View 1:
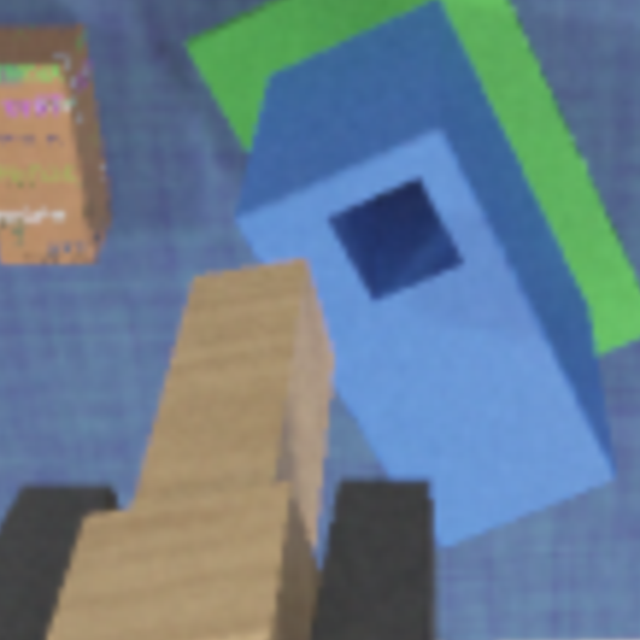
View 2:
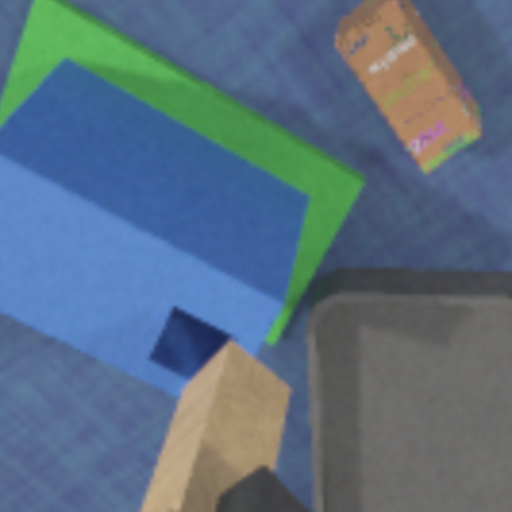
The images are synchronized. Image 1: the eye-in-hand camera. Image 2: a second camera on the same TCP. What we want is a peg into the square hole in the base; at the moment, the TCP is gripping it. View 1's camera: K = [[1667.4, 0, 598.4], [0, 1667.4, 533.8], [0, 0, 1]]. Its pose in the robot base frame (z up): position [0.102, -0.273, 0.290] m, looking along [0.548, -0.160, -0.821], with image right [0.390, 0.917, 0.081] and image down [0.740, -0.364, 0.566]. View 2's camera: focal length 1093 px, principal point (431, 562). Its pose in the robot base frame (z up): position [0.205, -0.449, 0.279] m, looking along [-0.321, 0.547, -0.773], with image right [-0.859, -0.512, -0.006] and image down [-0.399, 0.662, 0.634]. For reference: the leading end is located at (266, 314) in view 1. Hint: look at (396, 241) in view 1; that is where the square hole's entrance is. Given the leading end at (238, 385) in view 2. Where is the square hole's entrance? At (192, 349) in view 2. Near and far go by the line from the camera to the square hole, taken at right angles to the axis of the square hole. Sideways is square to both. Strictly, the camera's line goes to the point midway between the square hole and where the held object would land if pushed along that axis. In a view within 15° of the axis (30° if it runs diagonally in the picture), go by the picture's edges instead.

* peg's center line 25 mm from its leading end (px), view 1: (248, 411)
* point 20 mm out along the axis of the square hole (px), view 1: (393, 303)
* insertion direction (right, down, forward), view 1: [-0.08, -0.57, 0.82]
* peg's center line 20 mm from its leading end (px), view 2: (222, 442)
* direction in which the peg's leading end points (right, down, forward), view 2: [0.01, -0.63, 0.77]
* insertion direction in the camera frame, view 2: [0.01, -0.63, 0.77]
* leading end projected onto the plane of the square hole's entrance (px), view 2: (256, 319)
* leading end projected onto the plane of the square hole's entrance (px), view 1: (281, 226)

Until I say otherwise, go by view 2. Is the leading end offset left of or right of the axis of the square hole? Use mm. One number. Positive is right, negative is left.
+10.8

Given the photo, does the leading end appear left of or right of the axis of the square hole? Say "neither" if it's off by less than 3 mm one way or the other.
right

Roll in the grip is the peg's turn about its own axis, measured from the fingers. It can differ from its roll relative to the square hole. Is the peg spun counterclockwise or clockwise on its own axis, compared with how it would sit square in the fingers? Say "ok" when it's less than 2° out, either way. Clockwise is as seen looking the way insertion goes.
counterclockwise

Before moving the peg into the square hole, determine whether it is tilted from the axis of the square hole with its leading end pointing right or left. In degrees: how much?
0°

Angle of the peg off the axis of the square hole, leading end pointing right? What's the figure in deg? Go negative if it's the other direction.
0

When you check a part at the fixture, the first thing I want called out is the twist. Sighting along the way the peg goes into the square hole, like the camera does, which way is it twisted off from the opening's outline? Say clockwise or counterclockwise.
clockwise

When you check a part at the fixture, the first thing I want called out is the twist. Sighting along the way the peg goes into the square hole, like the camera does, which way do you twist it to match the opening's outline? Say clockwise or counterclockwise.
counterclockwise

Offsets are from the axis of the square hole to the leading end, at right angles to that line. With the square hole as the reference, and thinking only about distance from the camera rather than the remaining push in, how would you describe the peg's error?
Closer to the camera than the target
